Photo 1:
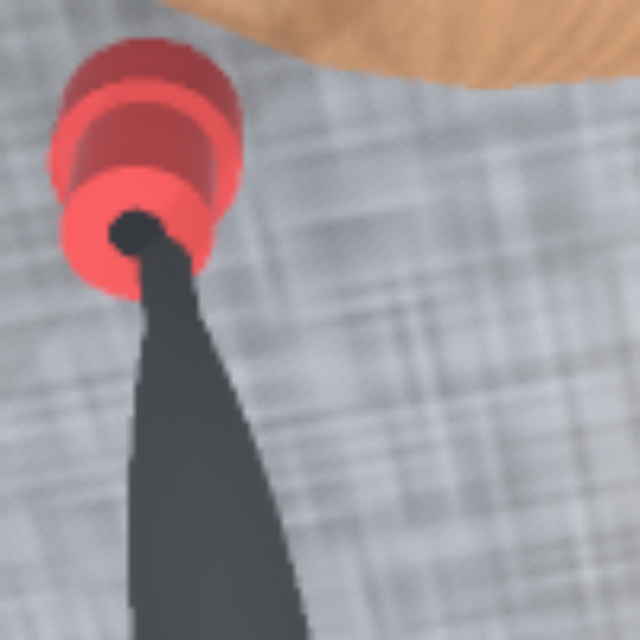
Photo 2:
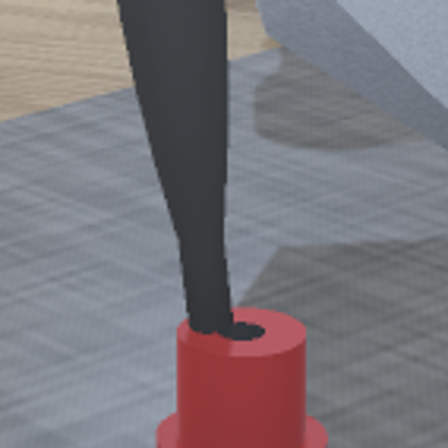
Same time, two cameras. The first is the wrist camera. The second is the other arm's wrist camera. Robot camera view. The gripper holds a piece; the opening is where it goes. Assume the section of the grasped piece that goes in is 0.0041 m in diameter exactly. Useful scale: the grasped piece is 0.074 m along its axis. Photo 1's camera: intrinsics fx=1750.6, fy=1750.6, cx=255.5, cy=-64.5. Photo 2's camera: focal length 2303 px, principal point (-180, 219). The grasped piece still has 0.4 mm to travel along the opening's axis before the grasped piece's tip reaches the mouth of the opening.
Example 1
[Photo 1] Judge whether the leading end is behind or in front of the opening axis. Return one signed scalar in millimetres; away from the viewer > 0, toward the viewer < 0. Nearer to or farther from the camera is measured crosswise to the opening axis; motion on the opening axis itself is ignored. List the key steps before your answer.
Photo 1: leading end at (163, 260), opening at (137, 234)
Photo 2: leading end at (211, 324), opening at (241, 331)
Let g be the gap along the axis, d the offset away from photo 1's camera, and s the offset to the right in photo 1
s ≈ 2.2 mm
In photo 1 it looks 1.7 mm out along the axis: 0.53 g + 0.85 d - 0.01 s = 1.7
In photo 2 it looks 0.6 mm out along the axis: 0.92 g + 0.35 d - 0.16 s = 0.6
Solving: g = 0.3 mm, d = 1.8 mm
So: 1.8

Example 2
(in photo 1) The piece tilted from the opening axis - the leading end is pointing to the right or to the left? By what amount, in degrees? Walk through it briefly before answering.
Leading end at (163, 260)
30 mm back along its center line: (203, 526)
If it were straight, that would be at (139, 533)
The difference has a component of 63.4 px to the right
At about 16.68 px/mm, that's 63.4 / 16.68 = 3.8 mm
Its tail end leans asin(3.8 / 30) = 7° that way, so its leading end points to the left
So: Left, 7°

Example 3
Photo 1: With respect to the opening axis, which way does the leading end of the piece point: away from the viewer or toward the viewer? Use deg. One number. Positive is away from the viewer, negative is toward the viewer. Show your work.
If it were straight, the piece would be seen about 33° from end-on
It's seen about 32° from end-on
Its tail end leans 33 - 32 = 1° toward the viewer, so its leading end points away from the viewer
So: 1
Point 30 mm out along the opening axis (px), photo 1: (105, 501)
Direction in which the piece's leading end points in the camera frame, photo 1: [-0.13, -0.36, 0.92]
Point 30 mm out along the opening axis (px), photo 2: (242, 12)
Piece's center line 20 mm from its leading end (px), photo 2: (186, 122)
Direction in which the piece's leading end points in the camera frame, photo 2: [0.17, 0.91, 0.38]
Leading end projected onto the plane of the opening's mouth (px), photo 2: (211, 328)
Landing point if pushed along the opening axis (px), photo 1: (163, 257)
